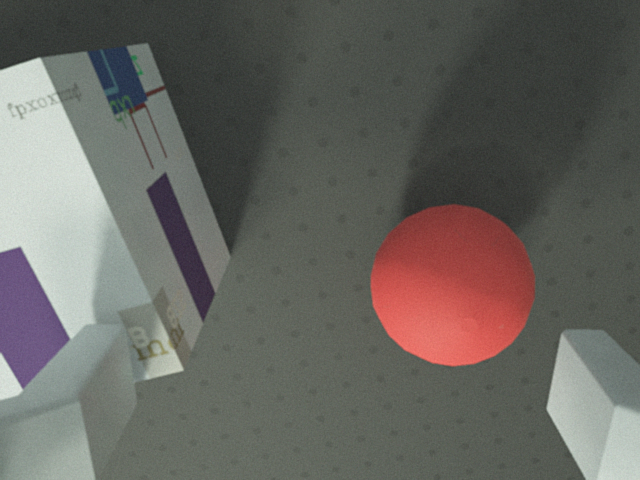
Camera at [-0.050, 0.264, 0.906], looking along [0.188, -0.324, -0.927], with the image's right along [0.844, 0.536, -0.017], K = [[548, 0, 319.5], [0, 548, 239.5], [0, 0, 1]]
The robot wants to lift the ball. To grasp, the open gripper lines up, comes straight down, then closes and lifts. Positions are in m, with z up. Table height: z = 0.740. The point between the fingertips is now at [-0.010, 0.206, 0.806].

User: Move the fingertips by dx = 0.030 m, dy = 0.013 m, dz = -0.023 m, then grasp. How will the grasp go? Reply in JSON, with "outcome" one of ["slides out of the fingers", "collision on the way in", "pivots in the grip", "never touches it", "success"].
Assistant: {"outcome": "slides out of the fingers"}

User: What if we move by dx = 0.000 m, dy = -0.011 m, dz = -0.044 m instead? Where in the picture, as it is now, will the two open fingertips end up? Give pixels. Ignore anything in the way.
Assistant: [165, 305] and [472, 308]

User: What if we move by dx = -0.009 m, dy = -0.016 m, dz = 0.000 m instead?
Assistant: [66, 397] and [476, 402]

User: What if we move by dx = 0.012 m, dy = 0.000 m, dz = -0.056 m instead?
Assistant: [225, 281] and [516, 283]

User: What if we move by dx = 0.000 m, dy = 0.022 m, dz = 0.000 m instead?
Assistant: [176, 293] and [625, 298]
